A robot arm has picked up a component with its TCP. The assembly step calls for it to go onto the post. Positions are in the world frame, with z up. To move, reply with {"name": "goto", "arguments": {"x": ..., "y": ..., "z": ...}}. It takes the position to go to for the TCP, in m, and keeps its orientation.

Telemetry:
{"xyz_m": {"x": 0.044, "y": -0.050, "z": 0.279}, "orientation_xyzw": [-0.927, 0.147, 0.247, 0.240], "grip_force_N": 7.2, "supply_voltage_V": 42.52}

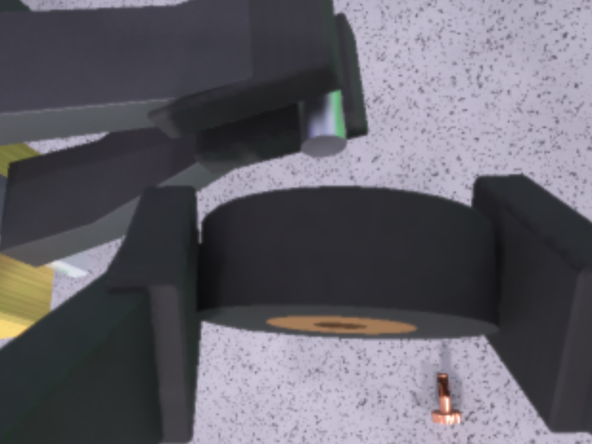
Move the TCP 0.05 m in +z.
{"name": "goto", "arguments": {"x": 0.044, "y": -0.050, "z": 0.329}}
